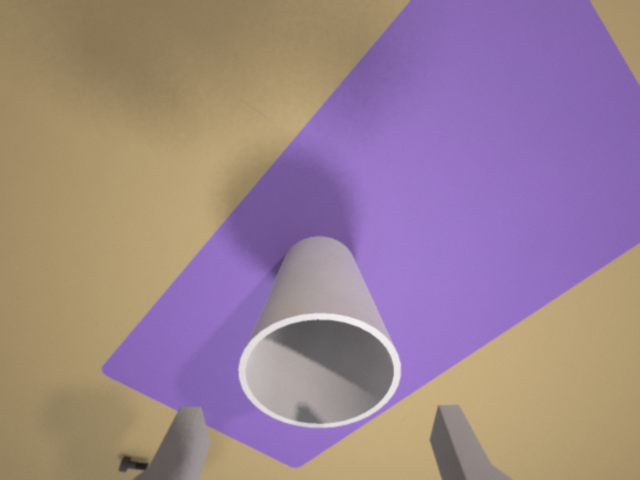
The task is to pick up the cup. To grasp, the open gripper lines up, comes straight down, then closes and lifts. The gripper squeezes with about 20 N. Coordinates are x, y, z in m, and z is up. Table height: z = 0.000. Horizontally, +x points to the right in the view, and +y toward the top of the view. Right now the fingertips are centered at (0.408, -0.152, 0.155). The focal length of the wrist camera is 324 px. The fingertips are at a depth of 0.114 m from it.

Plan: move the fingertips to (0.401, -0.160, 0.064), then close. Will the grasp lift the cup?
No.

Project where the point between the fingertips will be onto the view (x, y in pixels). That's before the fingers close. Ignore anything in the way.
(308, 289)

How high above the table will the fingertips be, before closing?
0.064 m

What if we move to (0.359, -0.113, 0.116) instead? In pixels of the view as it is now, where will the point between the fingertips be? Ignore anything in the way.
(198, 272)

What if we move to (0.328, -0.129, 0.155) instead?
(69, 379)

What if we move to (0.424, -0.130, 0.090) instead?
(351, 272)
